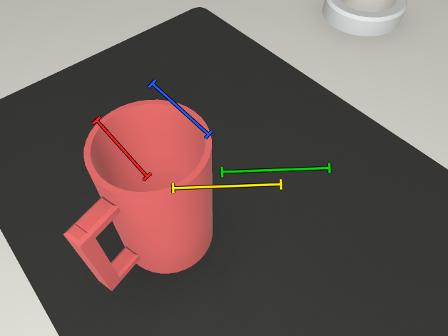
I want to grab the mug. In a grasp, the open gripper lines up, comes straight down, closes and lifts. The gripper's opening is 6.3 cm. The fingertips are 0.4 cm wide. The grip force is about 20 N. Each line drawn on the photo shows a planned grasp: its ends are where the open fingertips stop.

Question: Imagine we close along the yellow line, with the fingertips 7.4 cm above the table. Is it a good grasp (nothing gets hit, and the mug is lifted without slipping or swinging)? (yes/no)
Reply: yes
